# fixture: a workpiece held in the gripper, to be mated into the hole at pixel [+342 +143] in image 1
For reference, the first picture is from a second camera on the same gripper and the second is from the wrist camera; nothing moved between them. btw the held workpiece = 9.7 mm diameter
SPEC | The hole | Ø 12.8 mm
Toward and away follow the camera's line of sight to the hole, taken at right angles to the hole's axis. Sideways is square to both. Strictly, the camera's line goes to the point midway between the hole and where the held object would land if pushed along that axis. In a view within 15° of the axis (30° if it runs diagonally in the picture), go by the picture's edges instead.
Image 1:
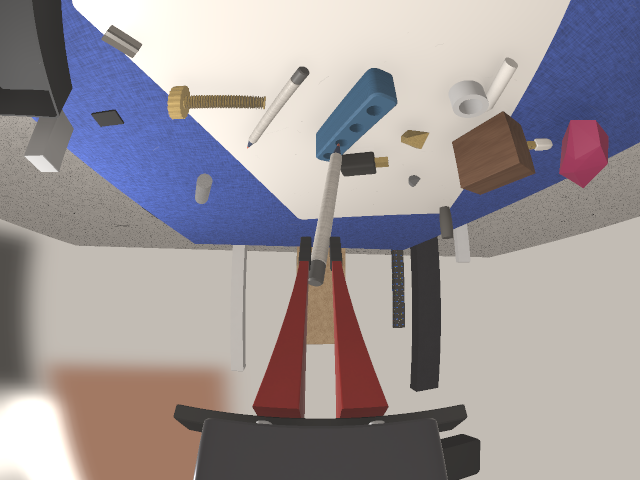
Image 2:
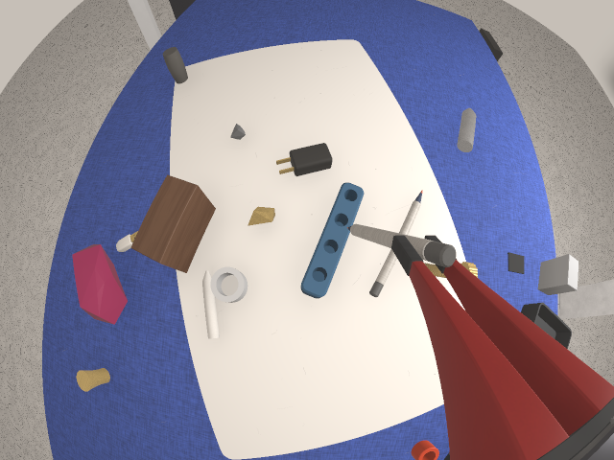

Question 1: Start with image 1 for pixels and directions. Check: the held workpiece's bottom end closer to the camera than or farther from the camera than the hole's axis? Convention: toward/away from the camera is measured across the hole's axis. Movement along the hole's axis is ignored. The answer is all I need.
closer
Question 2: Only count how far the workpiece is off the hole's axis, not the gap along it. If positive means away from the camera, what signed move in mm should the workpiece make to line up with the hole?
+10.2 mm
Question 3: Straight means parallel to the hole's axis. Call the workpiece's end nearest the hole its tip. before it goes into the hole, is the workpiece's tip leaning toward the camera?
no
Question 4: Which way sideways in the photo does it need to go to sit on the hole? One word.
right
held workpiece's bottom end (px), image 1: (338, 143)
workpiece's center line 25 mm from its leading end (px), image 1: (335, 161)
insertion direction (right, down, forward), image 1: [0.00, -0.99, 0.17]
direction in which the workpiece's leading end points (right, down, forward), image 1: [0.14, -0.83, 0.53]
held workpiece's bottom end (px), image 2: (347, 227)
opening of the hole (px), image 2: (341, 219)
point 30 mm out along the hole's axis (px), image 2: (347, 207)
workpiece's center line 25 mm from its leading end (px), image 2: (358, 230)
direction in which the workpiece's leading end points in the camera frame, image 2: [-0.17, -0.13, 0.98]
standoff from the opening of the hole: 7.1 mm
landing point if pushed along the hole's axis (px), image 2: (346, 230)
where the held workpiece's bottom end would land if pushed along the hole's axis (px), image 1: (338, 137)
